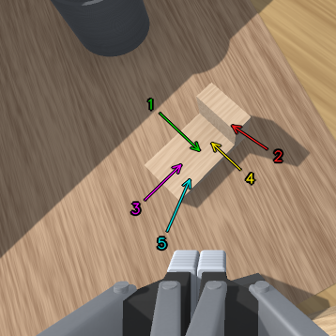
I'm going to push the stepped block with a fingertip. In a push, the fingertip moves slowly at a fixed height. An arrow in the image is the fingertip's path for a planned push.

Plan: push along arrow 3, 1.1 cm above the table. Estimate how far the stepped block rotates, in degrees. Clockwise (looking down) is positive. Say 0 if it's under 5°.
0
